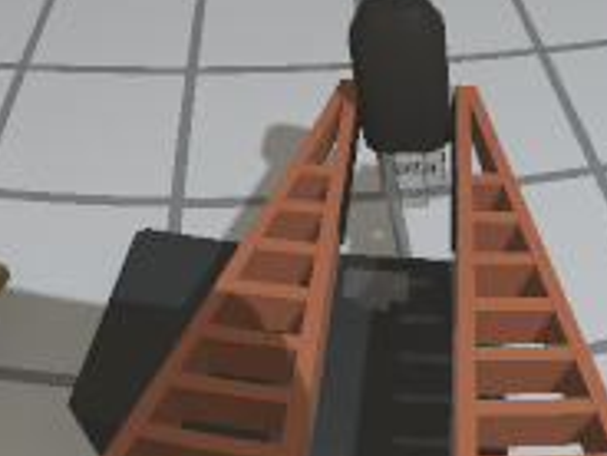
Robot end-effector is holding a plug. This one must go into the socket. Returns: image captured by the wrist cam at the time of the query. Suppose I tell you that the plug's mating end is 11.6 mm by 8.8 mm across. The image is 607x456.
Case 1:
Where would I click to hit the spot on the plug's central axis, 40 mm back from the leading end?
(395, 21)

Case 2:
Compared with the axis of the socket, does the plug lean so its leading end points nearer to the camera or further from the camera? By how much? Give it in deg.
0 degrees

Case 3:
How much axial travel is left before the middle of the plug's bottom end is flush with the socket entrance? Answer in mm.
15 mm

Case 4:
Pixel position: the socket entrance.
(376, 285)

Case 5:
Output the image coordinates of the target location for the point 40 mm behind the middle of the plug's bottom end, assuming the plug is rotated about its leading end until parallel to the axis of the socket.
(424, 21)

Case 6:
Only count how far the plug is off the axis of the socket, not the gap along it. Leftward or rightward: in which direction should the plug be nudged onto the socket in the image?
Leftward

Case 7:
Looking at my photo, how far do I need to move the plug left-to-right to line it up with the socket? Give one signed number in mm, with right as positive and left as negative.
-7 mm

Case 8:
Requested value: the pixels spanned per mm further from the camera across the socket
4.1

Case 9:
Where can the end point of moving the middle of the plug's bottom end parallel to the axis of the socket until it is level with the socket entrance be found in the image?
(412, 236)

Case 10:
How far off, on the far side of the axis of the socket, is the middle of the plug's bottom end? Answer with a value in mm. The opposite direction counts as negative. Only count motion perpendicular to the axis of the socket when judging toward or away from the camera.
13

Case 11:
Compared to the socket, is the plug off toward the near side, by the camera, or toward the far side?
Toward the far side, 13 mm.

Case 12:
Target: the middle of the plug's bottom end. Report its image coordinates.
(415, 188)
